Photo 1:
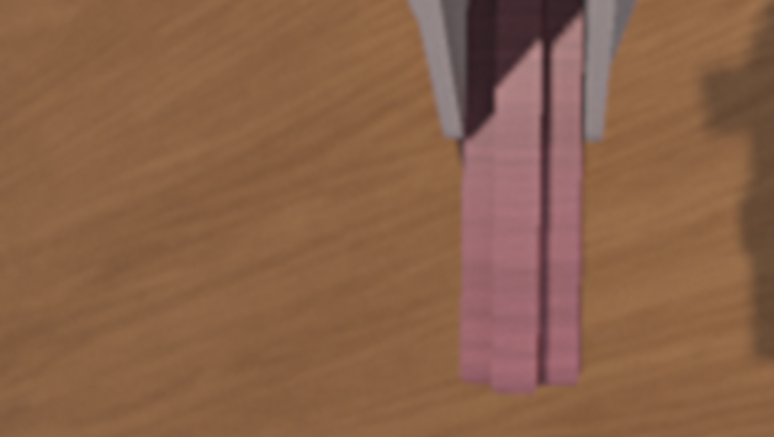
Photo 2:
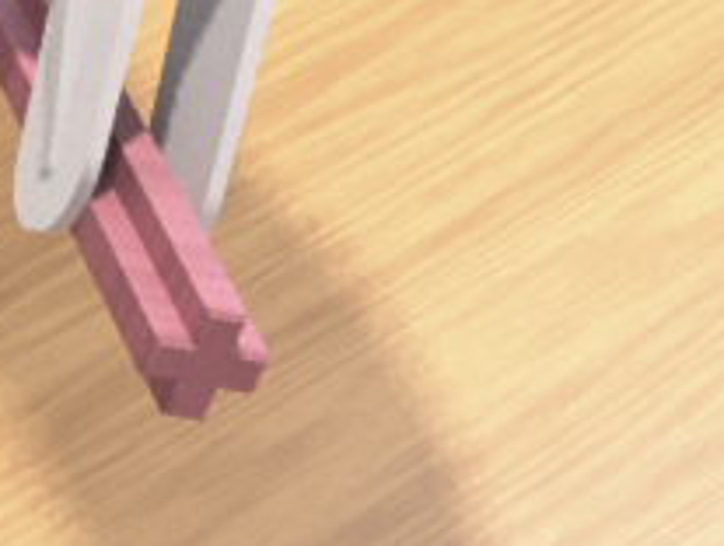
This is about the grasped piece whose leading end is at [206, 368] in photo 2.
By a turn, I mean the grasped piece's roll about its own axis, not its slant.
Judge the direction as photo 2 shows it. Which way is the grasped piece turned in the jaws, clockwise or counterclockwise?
Counterclockwise
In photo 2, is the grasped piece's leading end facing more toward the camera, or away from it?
Toward
